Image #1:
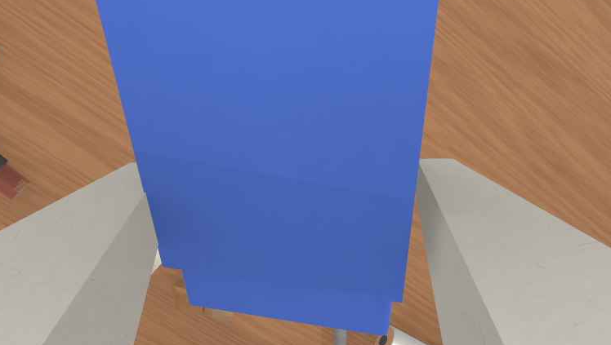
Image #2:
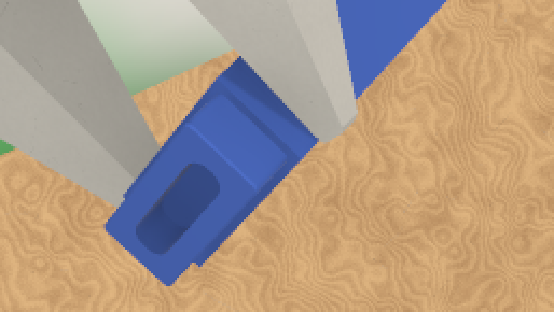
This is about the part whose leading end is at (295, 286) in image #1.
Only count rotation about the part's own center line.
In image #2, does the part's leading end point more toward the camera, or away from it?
toward

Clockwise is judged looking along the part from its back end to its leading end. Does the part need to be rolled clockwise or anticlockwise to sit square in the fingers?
anticlockwise
